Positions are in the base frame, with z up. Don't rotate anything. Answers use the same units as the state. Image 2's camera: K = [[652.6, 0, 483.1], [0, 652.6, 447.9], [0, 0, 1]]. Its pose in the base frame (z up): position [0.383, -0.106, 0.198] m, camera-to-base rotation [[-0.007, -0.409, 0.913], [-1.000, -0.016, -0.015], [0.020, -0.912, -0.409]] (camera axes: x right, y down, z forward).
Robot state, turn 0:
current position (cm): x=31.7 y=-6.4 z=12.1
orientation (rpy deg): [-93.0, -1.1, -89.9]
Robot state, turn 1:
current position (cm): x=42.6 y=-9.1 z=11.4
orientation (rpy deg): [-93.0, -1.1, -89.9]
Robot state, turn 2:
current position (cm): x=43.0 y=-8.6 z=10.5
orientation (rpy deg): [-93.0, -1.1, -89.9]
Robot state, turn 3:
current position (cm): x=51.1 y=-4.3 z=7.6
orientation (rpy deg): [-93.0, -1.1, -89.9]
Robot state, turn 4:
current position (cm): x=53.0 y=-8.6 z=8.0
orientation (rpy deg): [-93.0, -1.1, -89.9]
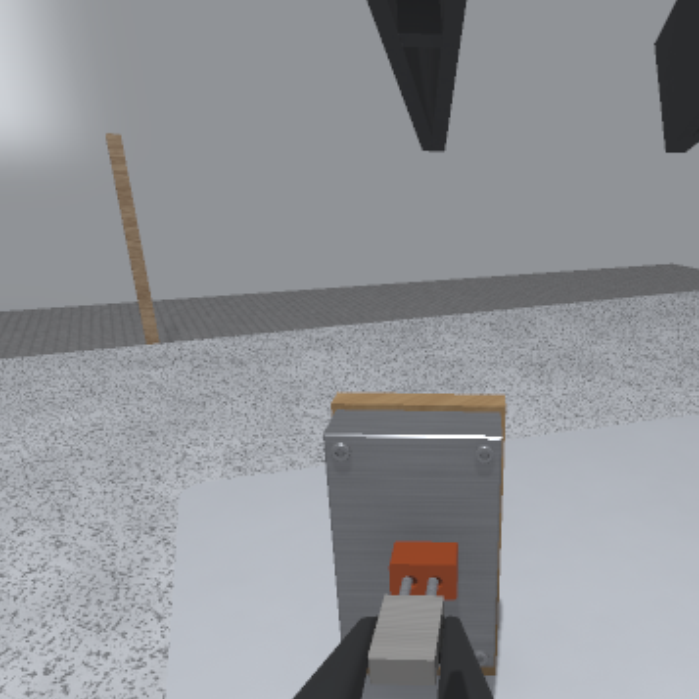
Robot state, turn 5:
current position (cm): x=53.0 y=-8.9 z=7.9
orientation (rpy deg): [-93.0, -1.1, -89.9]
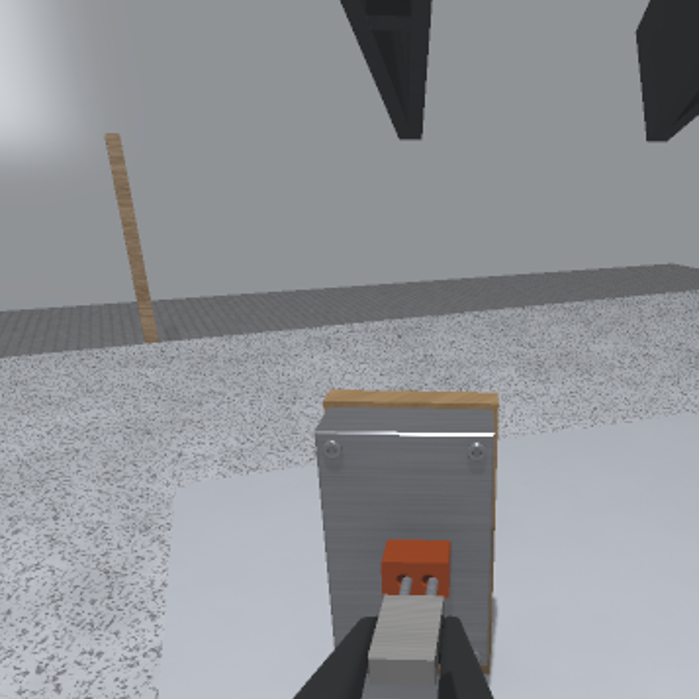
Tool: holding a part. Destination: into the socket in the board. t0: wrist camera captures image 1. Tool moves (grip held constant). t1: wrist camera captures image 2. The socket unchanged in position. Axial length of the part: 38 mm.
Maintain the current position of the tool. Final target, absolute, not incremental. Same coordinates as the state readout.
x=53.0 y=-8.9 z=7.9

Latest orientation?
[-93.0, -1.1, -89.9]

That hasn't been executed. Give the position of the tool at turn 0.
x=31.7 y=-6.4 z=12.1
